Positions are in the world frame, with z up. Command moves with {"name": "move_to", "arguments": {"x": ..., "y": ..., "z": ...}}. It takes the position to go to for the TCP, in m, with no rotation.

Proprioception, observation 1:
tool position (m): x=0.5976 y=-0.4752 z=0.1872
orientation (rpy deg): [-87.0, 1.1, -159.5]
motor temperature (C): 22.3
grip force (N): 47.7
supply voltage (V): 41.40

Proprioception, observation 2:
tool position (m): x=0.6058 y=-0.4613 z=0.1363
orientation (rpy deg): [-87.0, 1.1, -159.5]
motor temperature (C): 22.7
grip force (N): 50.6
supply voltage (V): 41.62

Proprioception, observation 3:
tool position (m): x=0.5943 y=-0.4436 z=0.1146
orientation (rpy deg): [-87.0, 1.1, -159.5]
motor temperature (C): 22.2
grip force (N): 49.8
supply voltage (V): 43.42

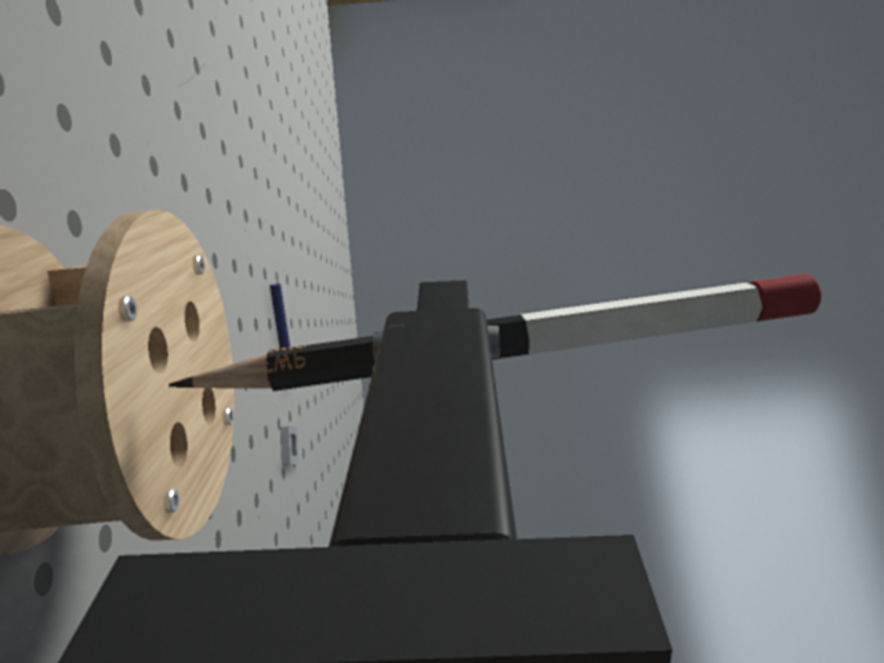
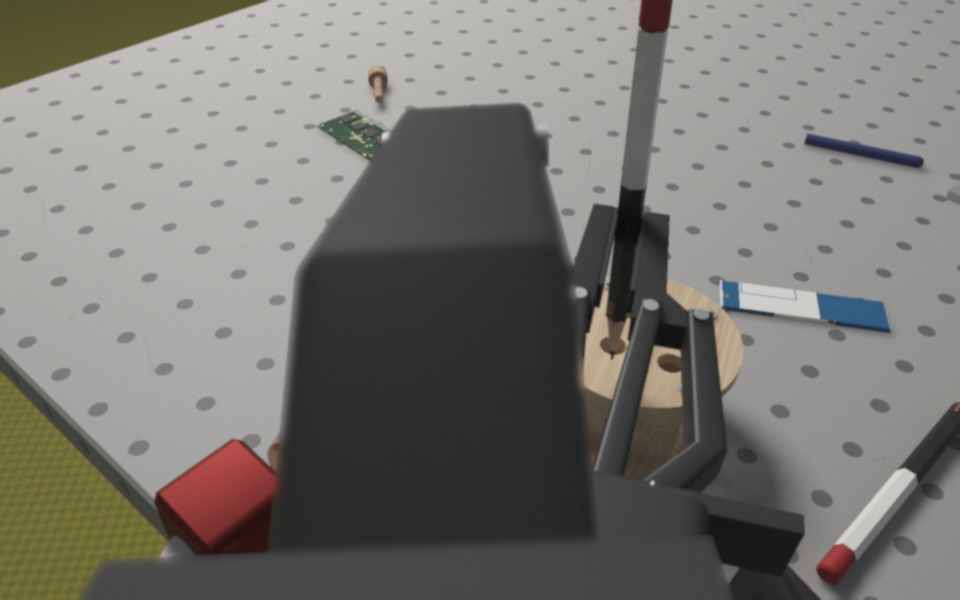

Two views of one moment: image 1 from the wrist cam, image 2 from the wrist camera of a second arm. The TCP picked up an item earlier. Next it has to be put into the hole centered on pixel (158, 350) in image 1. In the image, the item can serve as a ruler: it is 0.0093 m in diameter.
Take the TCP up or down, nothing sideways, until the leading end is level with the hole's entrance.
{"name": "move_to", "arguments": {"x": 0.5943, "y": -0.4436, "z": 0.1073}}
